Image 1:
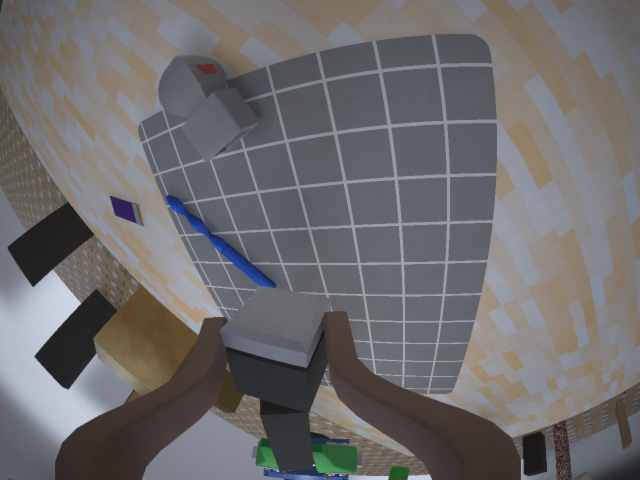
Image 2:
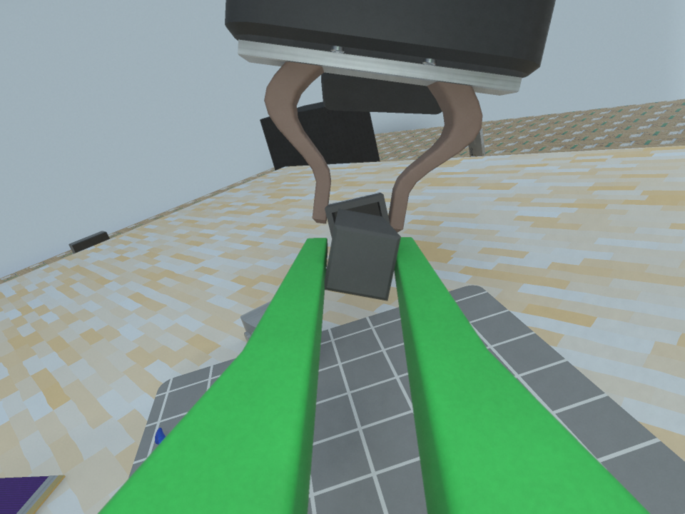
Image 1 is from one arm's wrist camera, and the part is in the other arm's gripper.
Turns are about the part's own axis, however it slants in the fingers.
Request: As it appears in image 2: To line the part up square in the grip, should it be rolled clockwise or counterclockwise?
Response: Counterclockwise

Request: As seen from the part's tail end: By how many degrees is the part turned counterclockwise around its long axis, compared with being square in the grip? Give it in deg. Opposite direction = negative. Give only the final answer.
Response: -11

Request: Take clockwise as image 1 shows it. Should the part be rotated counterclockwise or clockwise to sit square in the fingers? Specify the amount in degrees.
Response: Clockwise, 11°

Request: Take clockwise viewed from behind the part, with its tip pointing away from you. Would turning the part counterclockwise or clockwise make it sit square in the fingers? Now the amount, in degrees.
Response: Counterclockwise, 11°
